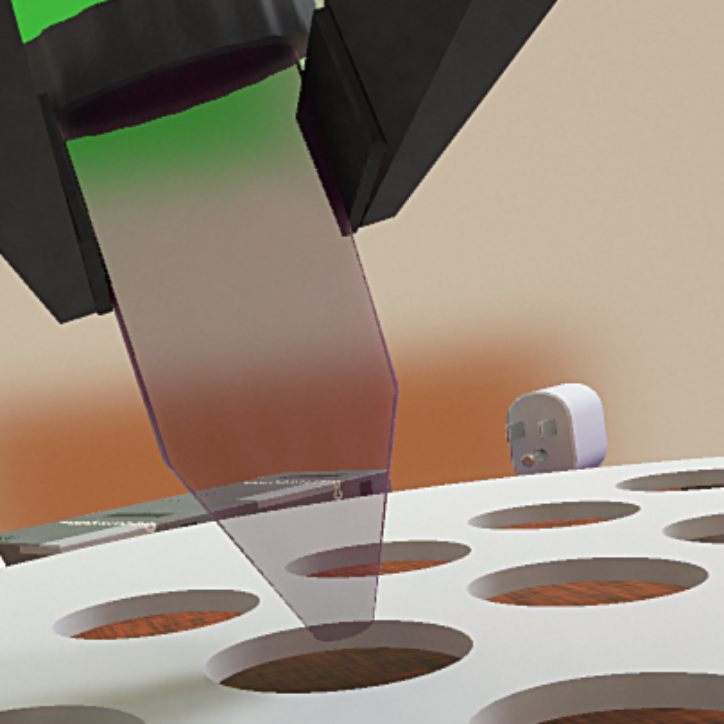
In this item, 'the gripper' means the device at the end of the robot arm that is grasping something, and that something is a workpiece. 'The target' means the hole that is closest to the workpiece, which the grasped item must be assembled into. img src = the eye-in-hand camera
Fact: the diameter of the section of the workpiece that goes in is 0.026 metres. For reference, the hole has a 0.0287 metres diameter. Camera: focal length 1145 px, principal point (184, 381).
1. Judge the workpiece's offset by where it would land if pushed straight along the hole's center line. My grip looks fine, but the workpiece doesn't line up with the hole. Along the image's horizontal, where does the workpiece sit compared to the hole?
To the right of it.
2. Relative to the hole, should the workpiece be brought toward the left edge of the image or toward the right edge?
It should be brought toward the left edge.
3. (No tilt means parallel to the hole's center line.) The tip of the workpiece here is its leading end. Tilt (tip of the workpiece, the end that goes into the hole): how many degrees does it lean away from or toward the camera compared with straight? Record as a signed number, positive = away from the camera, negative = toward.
5.9°
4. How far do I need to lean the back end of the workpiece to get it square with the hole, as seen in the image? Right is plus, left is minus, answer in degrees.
10.0°
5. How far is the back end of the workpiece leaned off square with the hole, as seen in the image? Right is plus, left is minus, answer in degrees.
-10.0°
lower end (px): (344, 628)
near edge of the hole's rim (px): (340, 691)
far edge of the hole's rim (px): (333, 622)
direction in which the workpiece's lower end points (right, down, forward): [0.31, 0.95, 0.08]
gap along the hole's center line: 2.4 mm
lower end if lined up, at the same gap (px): (333, 630)
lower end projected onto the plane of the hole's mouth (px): (347, 650)
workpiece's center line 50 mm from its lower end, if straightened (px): (286, 167)
